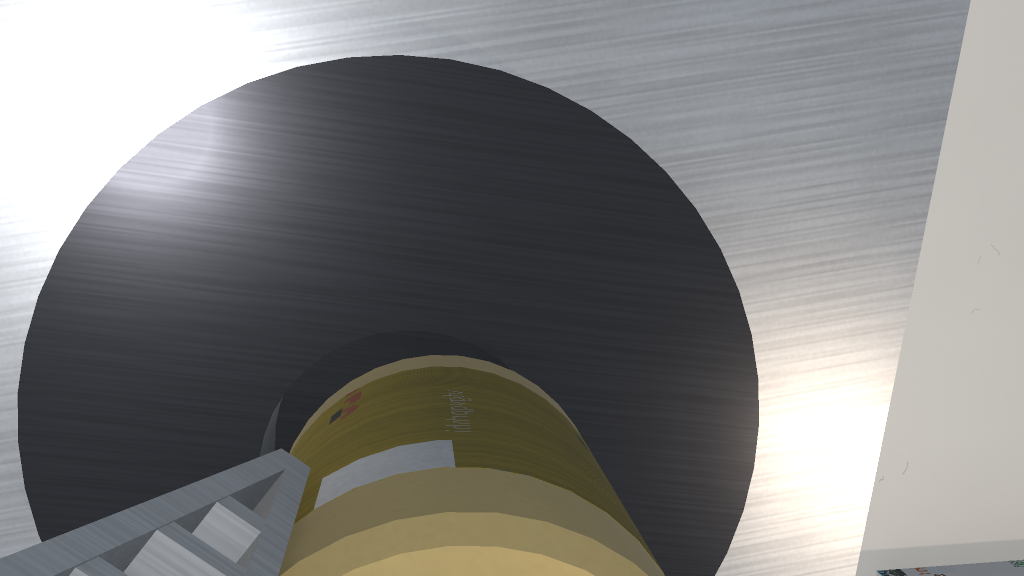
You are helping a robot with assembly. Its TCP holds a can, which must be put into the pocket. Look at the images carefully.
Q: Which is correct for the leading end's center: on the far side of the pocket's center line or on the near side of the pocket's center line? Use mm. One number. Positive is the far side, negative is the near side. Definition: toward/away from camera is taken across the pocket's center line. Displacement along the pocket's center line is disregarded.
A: 0
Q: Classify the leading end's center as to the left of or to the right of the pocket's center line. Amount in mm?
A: 5 mm right
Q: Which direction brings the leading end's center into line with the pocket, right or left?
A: Left
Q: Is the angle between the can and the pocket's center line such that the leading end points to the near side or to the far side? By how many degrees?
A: 1 degree to the far side
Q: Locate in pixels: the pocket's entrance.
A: (409,474)
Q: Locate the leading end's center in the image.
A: (439,506)
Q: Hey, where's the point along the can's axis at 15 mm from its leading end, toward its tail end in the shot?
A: (442,547)
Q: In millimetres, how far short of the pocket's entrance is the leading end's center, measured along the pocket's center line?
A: 14 mm
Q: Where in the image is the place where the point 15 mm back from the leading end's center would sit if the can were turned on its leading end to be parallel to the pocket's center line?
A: (442,548)
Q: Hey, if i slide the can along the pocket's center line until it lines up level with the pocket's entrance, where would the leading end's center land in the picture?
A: (437,474)
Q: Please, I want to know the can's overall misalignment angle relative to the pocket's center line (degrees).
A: 1
